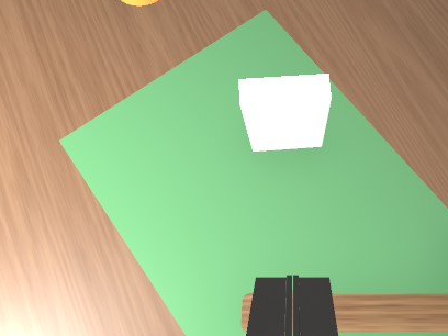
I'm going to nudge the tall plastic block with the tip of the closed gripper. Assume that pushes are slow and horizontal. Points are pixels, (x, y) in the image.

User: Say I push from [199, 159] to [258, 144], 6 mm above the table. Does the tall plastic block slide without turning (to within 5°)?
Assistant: Yes.
